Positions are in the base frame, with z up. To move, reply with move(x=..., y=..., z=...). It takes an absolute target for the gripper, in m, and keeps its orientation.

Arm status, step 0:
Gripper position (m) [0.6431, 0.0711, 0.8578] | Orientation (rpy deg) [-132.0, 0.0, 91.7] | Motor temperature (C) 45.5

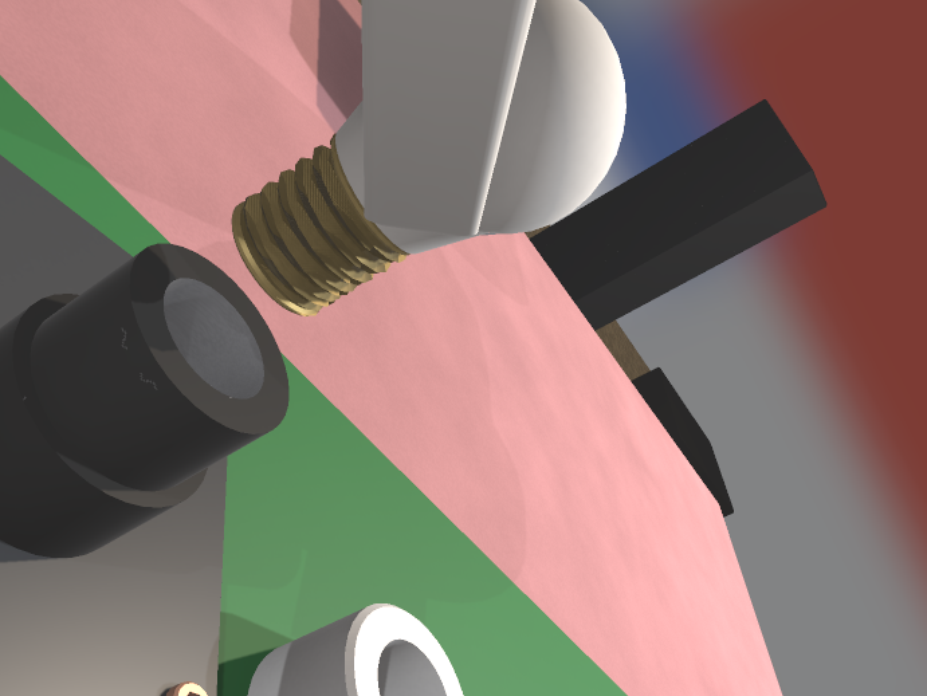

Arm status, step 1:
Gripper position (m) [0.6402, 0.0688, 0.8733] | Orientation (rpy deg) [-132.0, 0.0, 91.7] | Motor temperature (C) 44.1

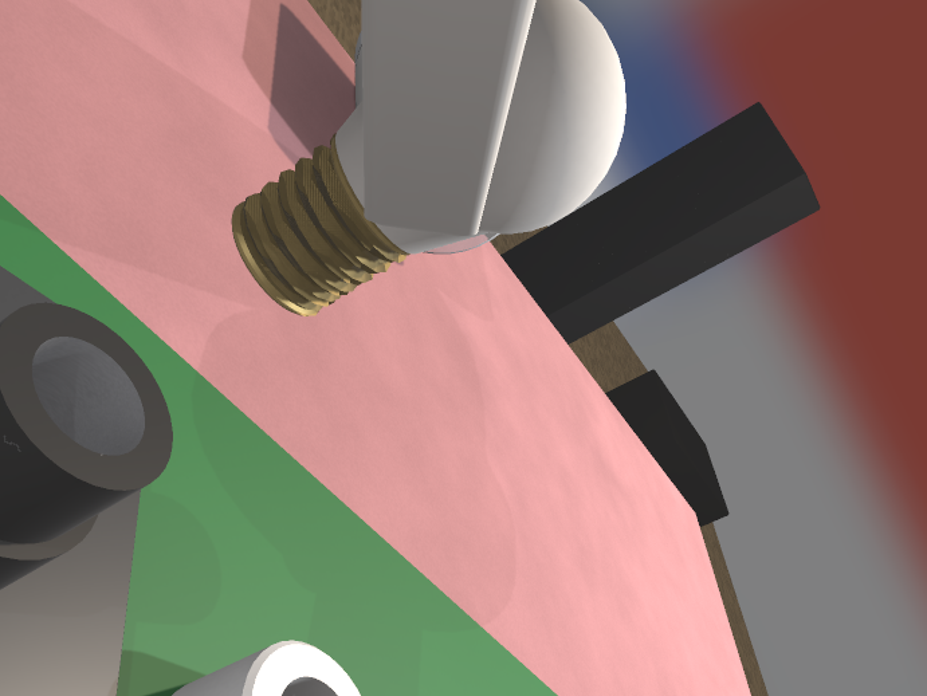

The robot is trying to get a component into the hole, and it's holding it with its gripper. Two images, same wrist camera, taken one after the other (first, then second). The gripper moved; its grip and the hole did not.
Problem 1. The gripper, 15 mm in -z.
move(x=0.6402, y=0.0688, z=0.8583)

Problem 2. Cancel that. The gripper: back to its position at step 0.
move(x=0.6431, y=0.0711, z=0.8578)

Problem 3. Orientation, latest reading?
[-132.0, 0.0, 91.7]
